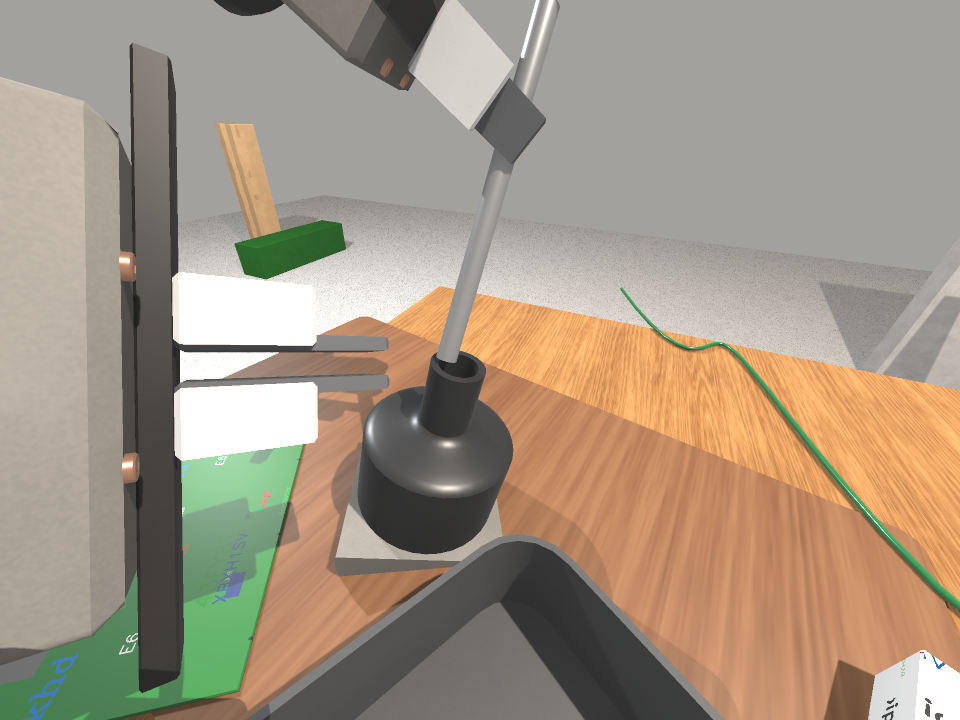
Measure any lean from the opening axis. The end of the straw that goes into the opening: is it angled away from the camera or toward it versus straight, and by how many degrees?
Toward the camera, 19°
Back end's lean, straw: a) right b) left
a
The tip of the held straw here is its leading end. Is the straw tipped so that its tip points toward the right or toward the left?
Its tip points toward the left.
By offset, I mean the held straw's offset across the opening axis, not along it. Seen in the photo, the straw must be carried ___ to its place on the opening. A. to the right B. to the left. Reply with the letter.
A
